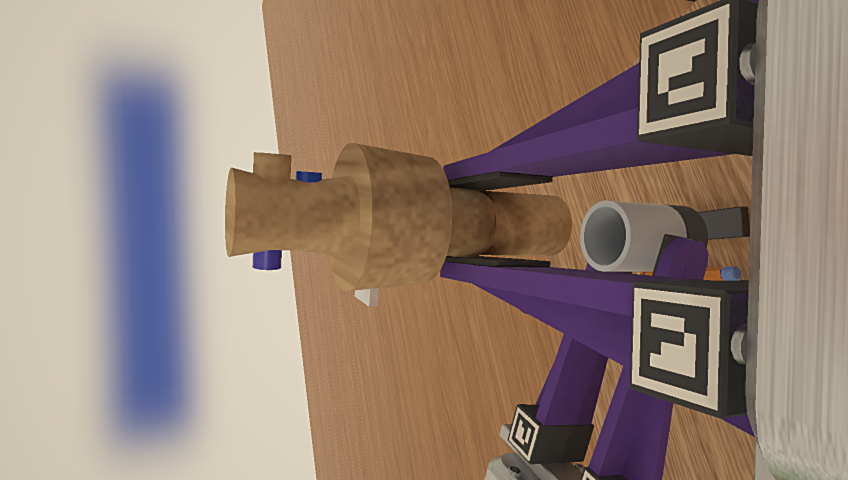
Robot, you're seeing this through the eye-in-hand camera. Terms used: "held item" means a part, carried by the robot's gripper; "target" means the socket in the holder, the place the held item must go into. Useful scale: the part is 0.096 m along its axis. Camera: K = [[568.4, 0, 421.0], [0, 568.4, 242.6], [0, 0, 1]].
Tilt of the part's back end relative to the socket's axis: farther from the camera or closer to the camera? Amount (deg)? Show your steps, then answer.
If it were straight, the part would be seen about 52° from end-on
It's seen about 52° from end-on
Its back end leans 52 - 52 = 0°
Answer: 0°
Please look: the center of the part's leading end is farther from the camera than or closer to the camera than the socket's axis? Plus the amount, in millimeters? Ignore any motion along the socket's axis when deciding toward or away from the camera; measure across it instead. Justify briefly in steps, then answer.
Tip at [553, 225], socket at [604, 236]
Gap along the axis ≈ 23.0 mm
Pushed straight in, it lands at [609, 228]
Its miss has a component of 5.2 px closer to the camera
Scale that way ≈ 2.16 px/mm
Offset = 5.2 / 2.16 = 2.4 mm
Answer: 2.4 mm closer
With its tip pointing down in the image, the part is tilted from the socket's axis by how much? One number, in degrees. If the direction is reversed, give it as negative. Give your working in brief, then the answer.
Tip at [553, 225]
50 mm back along its center line: [405, 219]
If it were straight, that would be at [405, 219]
The difference has a component of 0.0 px down in the image
At about 3.63 px/mm, that's 0.0 / 3.63 = 0.0 mm
Its back end leans asin(0.0 / 50) = 0° that way
Answer: 0
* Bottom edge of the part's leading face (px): [551, 254]
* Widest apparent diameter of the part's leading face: 57 px
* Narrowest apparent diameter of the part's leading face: 36 px
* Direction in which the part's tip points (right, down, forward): [0.91, 0.02, 0.42]
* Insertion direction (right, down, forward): [0.91, 0.02, 0.42]
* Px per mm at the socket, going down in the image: 3.0
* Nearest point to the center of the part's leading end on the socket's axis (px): [547, 234]
